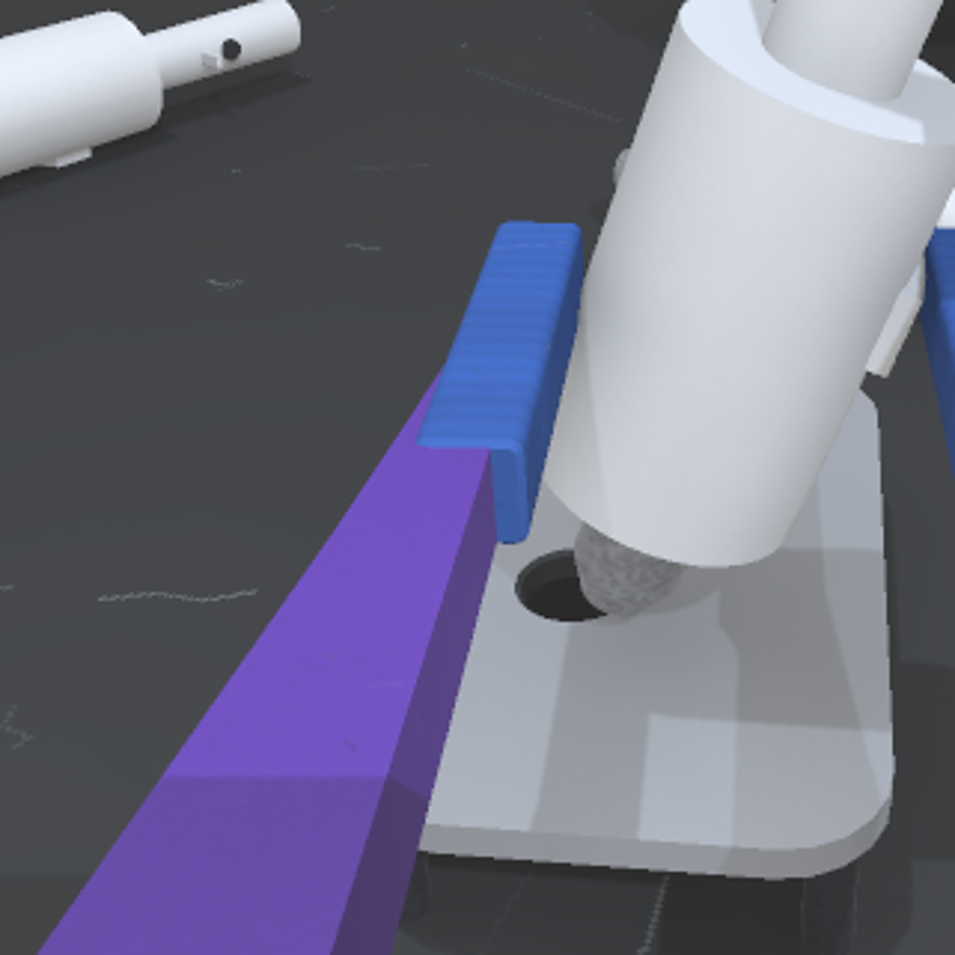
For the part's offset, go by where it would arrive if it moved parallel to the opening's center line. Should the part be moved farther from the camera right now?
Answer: Yes
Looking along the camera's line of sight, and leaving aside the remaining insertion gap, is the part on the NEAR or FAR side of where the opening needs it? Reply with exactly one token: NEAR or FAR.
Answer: NEAR
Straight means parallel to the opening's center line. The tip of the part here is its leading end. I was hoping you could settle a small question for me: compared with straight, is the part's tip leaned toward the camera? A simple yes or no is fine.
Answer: No
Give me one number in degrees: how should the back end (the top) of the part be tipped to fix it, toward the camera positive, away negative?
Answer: -4°
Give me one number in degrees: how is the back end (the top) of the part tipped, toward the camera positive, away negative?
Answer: +4°
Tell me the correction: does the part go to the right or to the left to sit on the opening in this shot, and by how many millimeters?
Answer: To the left, 4.2 millimeters
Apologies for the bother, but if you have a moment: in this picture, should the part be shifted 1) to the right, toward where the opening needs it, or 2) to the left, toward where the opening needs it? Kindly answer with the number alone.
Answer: 2
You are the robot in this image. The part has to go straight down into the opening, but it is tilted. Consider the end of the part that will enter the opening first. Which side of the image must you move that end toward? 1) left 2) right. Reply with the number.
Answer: 2
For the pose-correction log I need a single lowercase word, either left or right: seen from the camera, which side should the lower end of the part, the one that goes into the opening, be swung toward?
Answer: right
